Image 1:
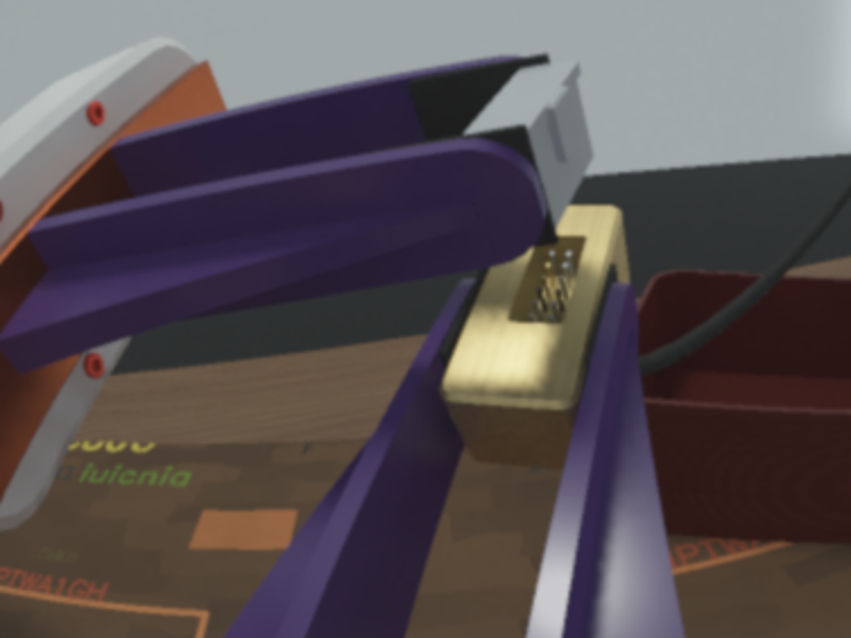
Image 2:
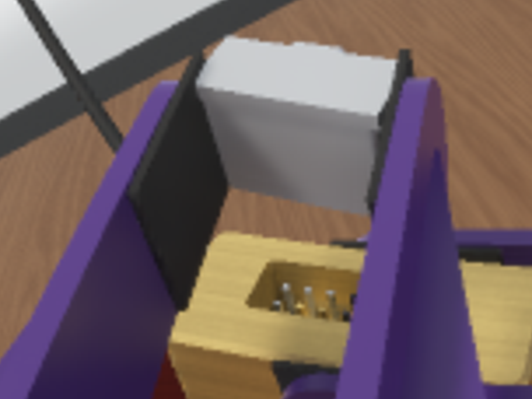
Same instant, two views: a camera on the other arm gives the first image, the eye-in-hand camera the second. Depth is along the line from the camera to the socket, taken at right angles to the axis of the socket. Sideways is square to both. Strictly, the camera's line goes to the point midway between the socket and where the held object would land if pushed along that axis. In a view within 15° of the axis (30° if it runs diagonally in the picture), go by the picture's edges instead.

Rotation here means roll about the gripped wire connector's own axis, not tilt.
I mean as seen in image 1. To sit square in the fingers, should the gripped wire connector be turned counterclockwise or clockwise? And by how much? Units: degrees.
14 degrees counterclockwise
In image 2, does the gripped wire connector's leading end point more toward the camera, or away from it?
Away
